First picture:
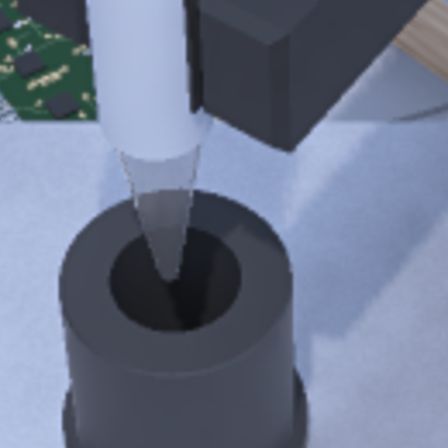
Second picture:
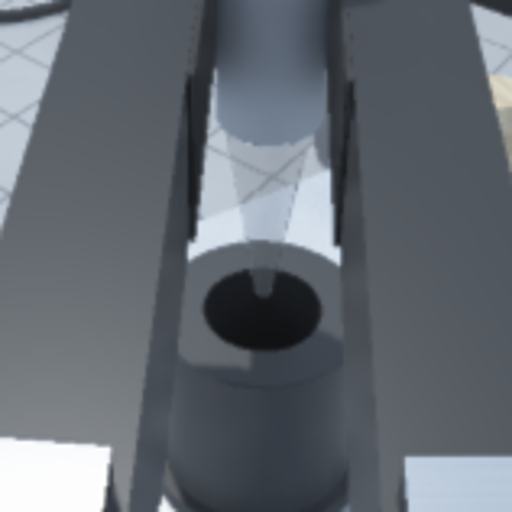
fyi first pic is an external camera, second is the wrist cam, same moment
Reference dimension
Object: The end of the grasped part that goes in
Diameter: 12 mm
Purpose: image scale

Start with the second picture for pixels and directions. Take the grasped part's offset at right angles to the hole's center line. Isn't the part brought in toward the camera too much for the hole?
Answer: No
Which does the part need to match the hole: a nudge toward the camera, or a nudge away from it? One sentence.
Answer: It needs a nudge toward the camera.
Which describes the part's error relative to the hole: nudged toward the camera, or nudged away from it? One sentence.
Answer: It's nudged away from the camera.
